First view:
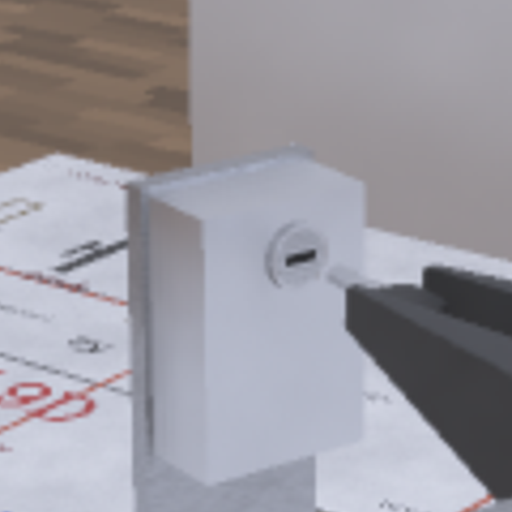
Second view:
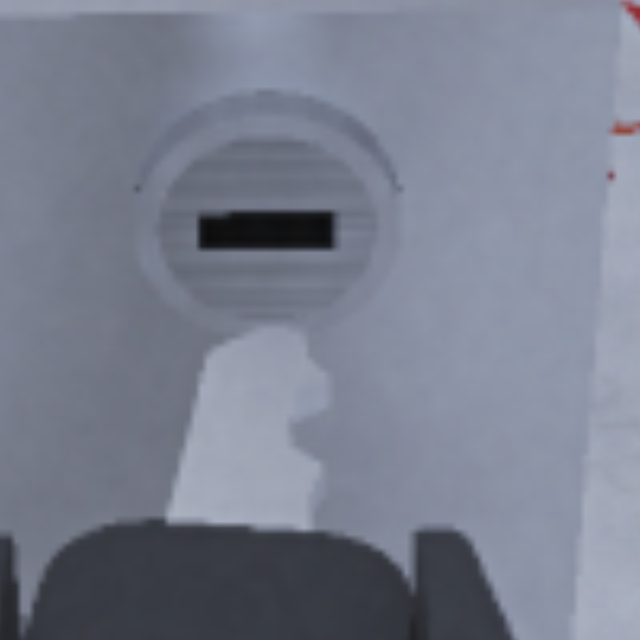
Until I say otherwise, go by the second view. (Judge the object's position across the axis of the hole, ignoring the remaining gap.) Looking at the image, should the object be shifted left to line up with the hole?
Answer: Yes
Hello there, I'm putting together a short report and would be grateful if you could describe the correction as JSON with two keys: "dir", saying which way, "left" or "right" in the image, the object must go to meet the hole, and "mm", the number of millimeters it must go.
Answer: {"dir": "left", "mm": 0.8}
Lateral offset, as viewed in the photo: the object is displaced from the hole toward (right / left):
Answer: Right
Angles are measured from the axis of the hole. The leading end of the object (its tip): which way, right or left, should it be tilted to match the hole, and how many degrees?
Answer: Left, 7°
